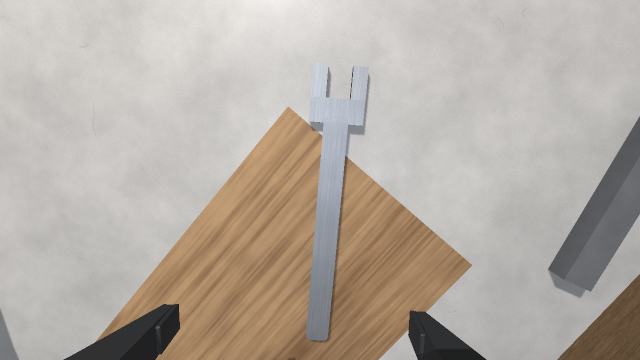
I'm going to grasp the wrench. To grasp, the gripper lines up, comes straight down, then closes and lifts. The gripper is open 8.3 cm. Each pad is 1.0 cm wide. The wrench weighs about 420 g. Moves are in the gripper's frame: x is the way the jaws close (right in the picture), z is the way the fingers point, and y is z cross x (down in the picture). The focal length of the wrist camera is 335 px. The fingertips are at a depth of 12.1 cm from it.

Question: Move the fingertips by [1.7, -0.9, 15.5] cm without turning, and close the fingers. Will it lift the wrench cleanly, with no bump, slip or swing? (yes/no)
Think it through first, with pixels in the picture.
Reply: Open fingertips: [281, 199] and [383, 202]
Their height above the table: 0.5 cm
Way in: clear.
The fingers overlap it by 0.6 cm from their tips.
Width at the pads: 1.9 cm
Once gripped, the pads press on it head-on.
Weight: about 420 g
Center of mass: [329, 197], 0.3 cm horizontally from the middle of where it's gripped
The pads can hold that.
Answer: yes
